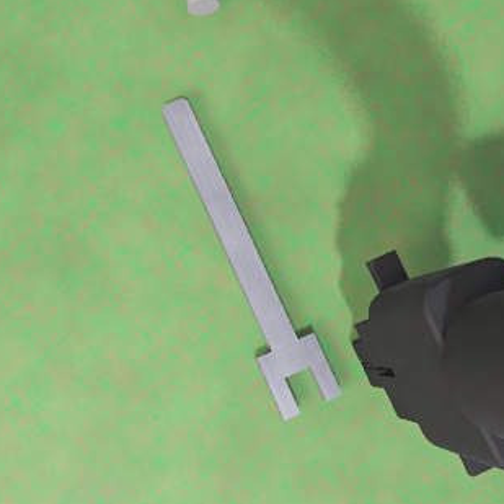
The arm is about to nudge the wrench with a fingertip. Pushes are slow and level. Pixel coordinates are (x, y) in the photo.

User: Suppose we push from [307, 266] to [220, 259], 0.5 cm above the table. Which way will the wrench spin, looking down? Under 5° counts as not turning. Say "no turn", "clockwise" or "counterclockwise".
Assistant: no turn

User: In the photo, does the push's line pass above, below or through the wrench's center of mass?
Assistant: Through it

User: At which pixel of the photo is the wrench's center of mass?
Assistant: [246, 264]

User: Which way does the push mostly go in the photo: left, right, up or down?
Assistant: left
